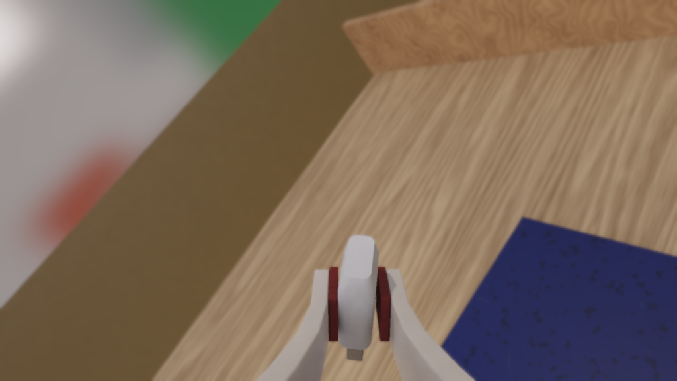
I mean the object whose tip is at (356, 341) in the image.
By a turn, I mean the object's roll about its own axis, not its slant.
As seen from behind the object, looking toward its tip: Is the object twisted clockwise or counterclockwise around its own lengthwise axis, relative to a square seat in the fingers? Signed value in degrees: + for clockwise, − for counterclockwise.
8

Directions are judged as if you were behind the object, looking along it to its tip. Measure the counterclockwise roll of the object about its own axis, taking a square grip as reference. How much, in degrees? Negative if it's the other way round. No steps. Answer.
-8
